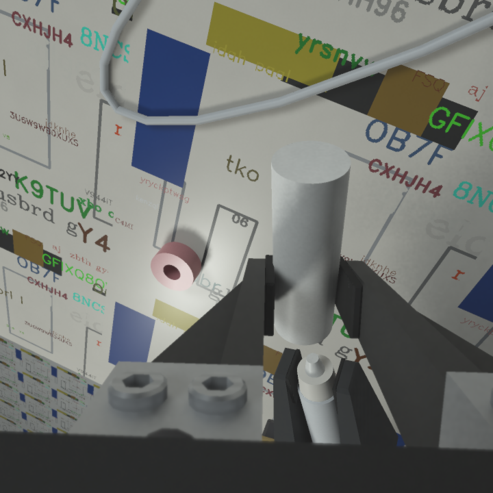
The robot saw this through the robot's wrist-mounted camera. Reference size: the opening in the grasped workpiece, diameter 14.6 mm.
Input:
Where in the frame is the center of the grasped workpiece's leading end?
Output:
(303, 322)

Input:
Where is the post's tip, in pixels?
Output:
(312, 358)

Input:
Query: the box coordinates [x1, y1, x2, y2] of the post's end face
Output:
[306, 353, 318, 363]

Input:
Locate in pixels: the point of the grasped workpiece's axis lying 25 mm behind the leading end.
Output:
(306, 258)

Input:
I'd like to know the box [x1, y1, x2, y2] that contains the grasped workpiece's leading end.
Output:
[274, 300, 332, 346]

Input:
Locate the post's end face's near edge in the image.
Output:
(313, 363)

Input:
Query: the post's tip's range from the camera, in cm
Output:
15.8 cm

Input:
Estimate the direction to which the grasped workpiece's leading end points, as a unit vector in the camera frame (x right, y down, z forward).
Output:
[0.05, 0.74, 0.67]

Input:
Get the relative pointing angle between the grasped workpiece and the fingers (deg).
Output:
59

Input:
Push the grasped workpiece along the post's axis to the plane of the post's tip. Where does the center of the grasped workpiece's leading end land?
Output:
(313, 367)

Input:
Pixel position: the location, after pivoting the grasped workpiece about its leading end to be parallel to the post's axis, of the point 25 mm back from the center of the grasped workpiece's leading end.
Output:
(288, 258)

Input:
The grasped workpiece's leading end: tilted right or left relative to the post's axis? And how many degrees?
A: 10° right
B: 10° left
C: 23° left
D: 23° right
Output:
B

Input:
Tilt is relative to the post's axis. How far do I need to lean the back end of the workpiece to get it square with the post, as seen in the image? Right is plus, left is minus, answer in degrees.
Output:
-10°

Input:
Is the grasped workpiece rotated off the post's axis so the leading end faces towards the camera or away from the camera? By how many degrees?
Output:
2° away

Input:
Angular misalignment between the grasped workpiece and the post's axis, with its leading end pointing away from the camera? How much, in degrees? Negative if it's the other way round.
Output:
2

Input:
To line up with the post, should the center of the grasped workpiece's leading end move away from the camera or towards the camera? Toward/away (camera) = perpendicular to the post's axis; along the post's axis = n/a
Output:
away
